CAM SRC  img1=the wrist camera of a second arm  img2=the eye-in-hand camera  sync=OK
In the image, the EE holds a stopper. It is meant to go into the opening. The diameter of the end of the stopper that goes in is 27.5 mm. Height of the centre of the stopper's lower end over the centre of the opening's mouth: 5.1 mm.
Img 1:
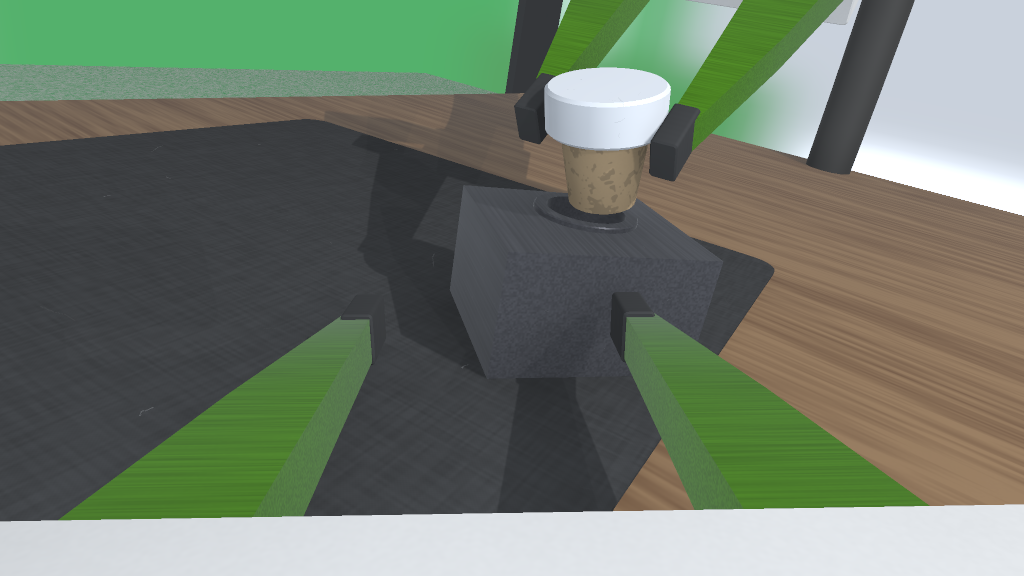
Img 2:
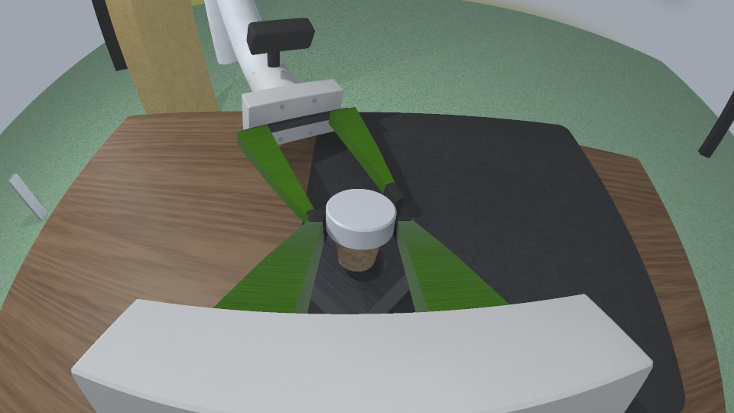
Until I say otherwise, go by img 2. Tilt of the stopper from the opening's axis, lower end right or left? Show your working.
Lower end at [356, 258]
30 mm back along its center line: [360, 220]
If it were straight, that would be at [355, 229]
The difference has a component of 4.6 px right
At about 1.82 px/mm, that's 4.6 / 1.82 = 2.5 mm
Its top leans asin(2.5 / 30) = 5° that way, so its lower end points left
=> left
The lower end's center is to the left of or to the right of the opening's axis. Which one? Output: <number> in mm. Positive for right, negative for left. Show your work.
Lower end at [356, 258], opening at [364, 261]
Gap along the axis ≈ 5.1 mm
Pushed straight in, it lands at [356, 262]
Its miss has a component of 7.6 px left
Scale that way ≈ 1.58 px/mm
Offset = 7.6 / 1.58 = 4.8 mm
=> -4.8
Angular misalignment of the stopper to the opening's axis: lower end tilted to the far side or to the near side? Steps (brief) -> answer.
Lower end at [356, 258]
30 mm back along its center line: [360, 220]
If it were straight, that would be at [355, 229]
The difference has a component of 10.4 px to the far side
At about 1.46 px/mm, that's 10.4 / 1.46 = 7.1 mm
Its top leans asin(7.1 / 30) = 14° that way, so its lower end points to the near side
=> near side
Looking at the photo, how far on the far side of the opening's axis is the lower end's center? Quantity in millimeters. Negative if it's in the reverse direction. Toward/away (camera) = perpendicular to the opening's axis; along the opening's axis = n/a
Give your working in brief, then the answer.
Img 2: lower end at [356, 258], opening at [364, 261]
Img 1: lower end at [601, 199], opening at [586, 209]
Let g be the gap along the axis, d the offset away from img 2's camera, and s the offset to the right in img 2
s ≈ -4.8 mm
In img 2 it looks 2.3 mm out along the axis: 0.5 g + 0.86 d + 0.02 s = 2.3
In img 1 it looks 4.5 mm out along the axis: 0.96 g - 0.26 d + 0.1 s = 4.5
Solving: g = 5.1 mm, d = -0.2 mm
=> -0.2
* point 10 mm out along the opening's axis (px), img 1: [592, 181]
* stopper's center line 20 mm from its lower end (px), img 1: [604, 143]
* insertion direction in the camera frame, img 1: [-0.16, 0.90, 0.41]
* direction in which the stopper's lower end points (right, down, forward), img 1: [0.04, 0.83, 0.56]
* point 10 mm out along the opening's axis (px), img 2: [364, 253]
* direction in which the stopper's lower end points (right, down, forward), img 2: [-0.09, 0.81, 0.59]
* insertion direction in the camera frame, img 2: [-0.01, 0.64, 0.77]
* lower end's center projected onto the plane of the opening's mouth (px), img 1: [598, 213]
